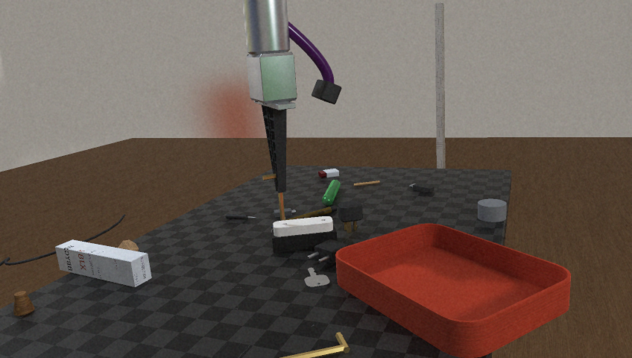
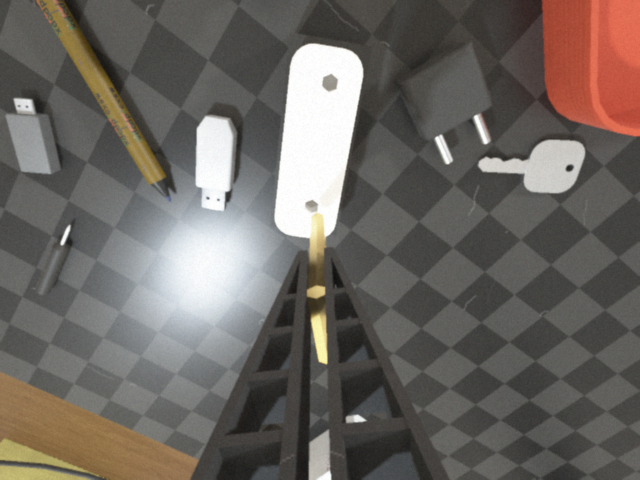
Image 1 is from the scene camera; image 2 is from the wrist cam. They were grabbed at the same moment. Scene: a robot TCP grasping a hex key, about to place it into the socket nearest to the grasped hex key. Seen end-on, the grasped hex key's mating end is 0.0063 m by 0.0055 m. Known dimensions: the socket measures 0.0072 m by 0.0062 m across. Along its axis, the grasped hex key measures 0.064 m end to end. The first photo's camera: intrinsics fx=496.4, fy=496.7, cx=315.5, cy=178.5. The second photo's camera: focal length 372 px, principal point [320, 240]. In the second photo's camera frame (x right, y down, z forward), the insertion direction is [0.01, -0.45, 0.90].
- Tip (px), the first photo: [282, 219]
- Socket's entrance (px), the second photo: [311, 206]
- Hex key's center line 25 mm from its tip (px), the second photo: [317, 244]
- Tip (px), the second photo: [317, 218]
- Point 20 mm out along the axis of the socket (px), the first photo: [283, 209]
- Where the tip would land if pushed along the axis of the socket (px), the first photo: [283, 225]
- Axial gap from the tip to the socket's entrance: 7 mm
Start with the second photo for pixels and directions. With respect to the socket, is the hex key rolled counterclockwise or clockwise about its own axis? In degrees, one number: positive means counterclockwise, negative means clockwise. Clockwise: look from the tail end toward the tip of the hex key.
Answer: 17
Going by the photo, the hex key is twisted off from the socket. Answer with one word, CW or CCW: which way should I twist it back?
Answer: CW
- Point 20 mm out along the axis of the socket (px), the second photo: [309, 225]
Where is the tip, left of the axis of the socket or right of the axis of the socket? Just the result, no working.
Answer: Right
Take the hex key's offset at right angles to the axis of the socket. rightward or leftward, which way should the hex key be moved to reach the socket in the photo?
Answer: leftward
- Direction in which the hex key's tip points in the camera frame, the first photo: [0.06, 0.96, 0.26]
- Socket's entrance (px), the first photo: [284, 224]
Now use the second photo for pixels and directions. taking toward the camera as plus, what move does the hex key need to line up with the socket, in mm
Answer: +2 mm
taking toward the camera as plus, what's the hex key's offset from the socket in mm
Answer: -2 mm
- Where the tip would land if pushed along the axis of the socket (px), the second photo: [318, 212]
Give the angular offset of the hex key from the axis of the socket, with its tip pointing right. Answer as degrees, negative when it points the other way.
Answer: -1
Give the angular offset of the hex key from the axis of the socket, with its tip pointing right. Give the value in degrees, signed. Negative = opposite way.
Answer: -1
